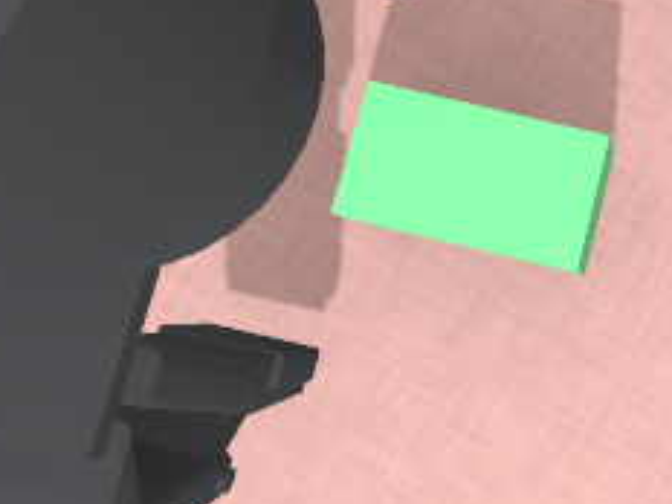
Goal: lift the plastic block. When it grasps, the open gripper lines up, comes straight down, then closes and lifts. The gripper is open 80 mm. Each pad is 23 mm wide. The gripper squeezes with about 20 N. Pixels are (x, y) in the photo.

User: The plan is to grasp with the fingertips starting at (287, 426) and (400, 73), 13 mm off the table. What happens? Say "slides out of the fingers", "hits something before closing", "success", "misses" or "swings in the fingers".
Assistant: success
